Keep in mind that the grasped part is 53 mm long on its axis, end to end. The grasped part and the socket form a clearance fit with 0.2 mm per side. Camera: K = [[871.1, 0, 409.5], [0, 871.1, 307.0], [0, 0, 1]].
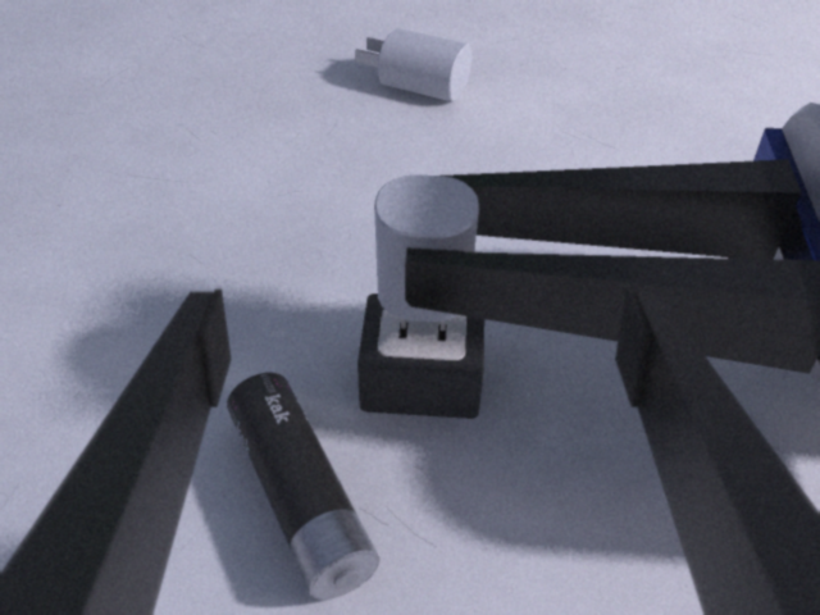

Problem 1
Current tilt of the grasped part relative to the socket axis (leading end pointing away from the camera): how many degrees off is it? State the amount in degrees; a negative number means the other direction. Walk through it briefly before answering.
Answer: Leading end at (423, 322)
50 mm back along its center line: (426, 212)
If it were straight, that would be at (427, 201)
The difference has a component of 10.2 px toward the camera
At about 2.23 px/mm, that's 10.2 / 2.23 = 4.6 mm
Its tail end leans asin(4.6 / 50) = 5° that way, so its leading end points away from the camera
Answer: 5

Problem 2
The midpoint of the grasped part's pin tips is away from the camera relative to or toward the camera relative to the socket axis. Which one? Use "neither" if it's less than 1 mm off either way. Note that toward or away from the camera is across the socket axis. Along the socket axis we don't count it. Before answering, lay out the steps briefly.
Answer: Leading end at (423, 322), socket at (422, 331)
Gap along the axis ≈ 2.5 mm
Pushed straight in, it lands at (423, 327)
Its miss has a component of 3.7 px away from the camera
Scale that way ≈ 2.23 px/mm
Offset = 3.7 / 2.23 = 1.7 mm
Answer: away

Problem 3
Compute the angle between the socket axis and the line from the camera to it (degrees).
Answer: 43°

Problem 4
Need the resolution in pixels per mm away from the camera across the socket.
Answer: 2.2
